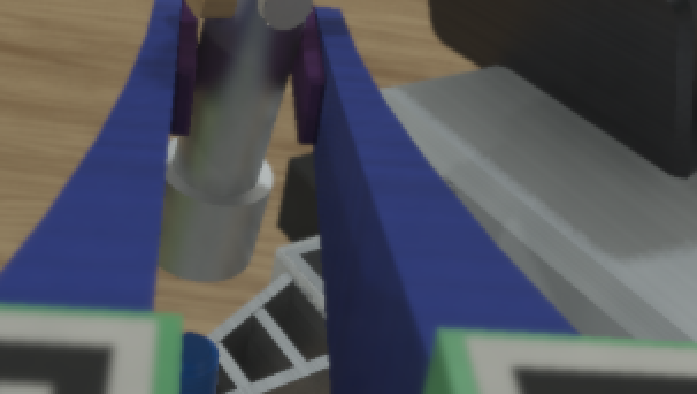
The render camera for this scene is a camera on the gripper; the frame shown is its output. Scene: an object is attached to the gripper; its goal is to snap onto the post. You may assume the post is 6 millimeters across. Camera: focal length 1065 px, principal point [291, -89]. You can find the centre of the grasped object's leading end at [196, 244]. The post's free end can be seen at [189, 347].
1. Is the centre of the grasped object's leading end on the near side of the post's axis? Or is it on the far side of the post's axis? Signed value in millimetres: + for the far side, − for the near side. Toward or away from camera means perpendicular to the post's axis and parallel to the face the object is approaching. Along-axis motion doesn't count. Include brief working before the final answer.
Leading end at [196, 244], post at [189, 347]
Gap along the axis ≈ 9.1 mm
Pushed straight on, it lands at [190, 316]
Its miss has a component of 30.8 px to the far side
Scale that way ≈ 7.3 px/mm
Offset = 30.8 / 7.3 = 4.2 mm
Answer: 4.2
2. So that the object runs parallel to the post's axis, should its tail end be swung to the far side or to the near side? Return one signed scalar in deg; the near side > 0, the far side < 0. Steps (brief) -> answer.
Leading end at [196, 244]
20 mm back along its center line: [240, 72]
If it were straight, that would be at [209, 68]
The difference has a component of 0.1 px to the far side
At about 5.46 px/mm, that's 0.1 / 5.46 = 0.0 mm
Its tail end leans asin(0.0 / 20) = 0° that way
Answer: 0
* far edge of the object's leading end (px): [198, 208]
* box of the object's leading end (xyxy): [140, 207, 251, 284]
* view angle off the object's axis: 52 deg
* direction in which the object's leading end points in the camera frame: [-0.24, 0.91, 0.35]
